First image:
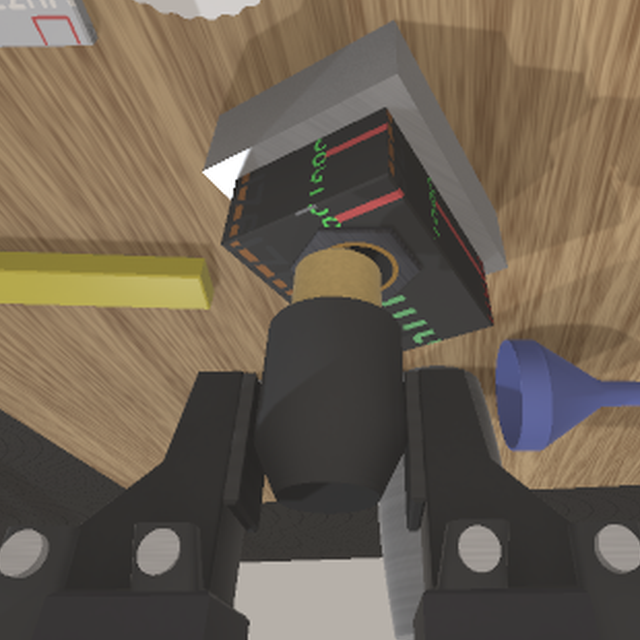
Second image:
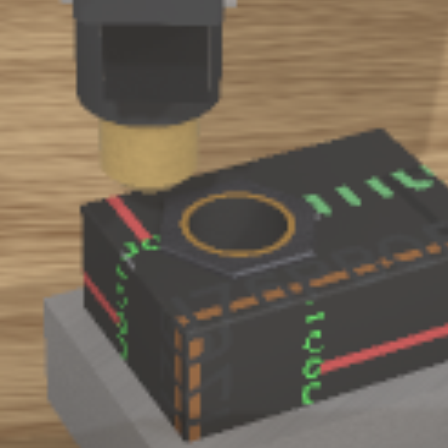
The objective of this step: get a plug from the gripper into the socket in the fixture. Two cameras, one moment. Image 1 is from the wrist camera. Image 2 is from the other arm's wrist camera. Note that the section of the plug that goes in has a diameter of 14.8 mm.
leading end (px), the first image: [338, 267]
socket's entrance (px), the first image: [355, 270]
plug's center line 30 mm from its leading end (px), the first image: [331, 433]
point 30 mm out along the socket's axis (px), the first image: [353, 407]
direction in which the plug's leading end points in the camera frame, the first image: [0.00, -0.77, 0.63]
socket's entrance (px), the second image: [238, 223]
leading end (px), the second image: [149, 173]
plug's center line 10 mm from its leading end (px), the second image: [149, 114]
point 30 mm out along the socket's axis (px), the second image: [242, 48]
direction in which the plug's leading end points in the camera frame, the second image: [0.01, 0.83, 0.56]
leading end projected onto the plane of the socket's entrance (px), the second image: [149, 230]
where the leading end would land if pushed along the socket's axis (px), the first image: [340, 225]
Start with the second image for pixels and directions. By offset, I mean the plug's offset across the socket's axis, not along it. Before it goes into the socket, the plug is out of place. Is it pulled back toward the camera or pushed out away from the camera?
Pulled back
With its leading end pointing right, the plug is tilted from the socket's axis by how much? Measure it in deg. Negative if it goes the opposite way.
0
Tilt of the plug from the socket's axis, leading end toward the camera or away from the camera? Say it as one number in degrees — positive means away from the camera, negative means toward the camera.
0
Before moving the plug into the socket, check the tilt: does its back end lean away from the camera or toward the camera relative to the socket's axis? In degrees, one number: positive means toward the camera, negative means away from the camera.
0
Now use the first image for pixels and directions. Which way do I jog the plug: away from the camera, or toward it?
away
